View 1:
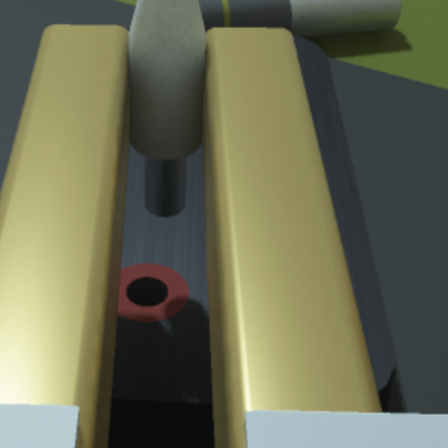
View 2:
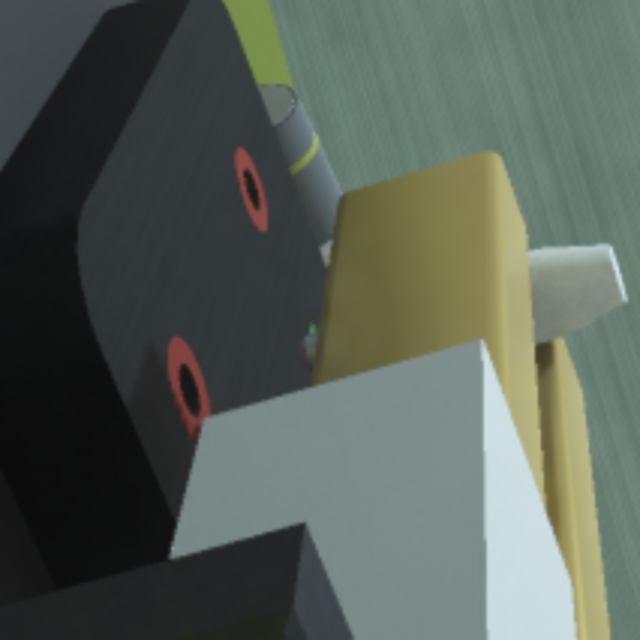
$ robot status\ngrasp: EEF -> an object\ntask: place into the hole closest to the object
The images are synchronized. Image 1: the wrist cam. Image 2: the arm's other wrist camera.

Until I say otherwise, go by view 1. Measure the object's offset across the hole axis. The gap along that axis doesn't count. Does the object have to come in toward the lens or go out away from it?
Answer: in
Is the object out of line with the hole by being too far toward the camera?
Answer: No
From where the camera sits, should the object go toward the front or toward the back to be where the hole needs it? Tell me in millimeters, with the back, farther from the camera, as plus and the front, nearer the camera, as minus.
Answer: -3 mm
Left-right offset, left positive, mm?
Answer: -2 mm
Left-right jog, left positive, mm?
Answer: 2 mm
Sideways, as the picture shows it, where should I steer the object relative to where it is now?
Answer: Further left
